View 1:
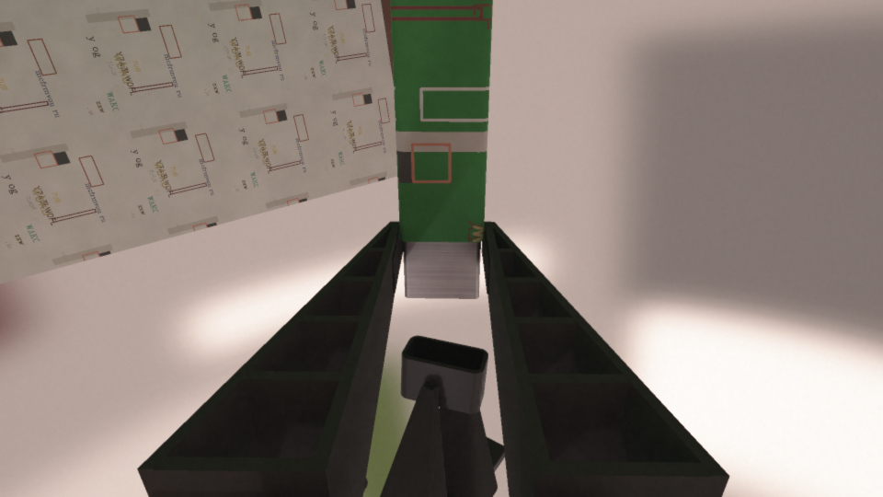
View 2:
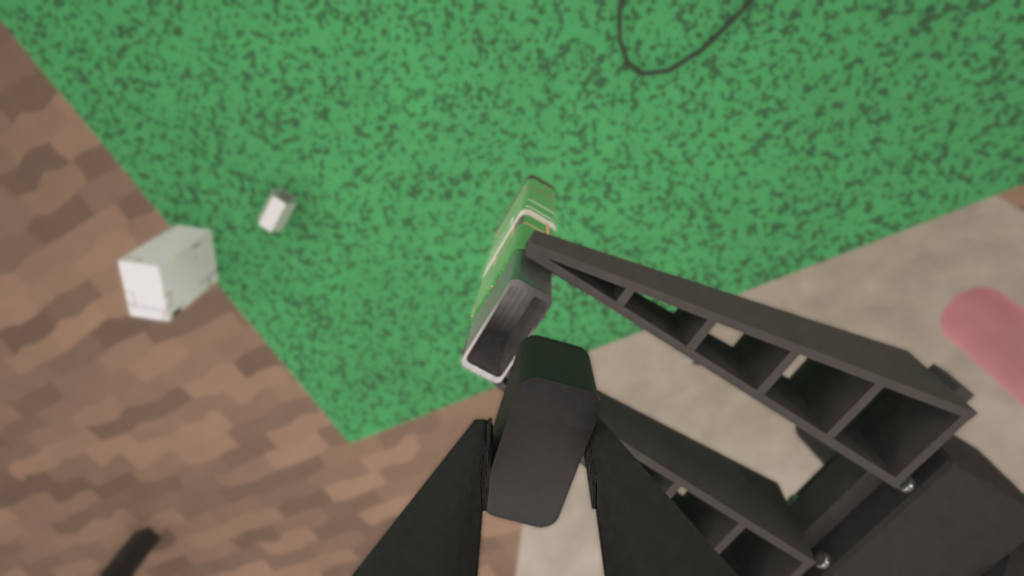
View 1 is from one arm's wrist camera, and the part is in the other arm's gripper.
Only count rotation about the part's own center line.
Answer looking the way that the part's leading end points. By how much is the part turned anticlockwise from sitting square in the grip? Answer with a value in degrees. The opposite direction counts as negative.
-18
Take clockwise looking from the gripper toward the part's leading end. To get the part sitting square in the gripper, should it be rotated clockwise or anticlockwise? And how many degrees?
18° anticlockwise
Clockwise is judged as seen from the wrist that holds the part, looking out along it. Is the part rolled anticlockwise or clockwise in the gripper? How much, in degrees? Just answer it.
18° clockwise
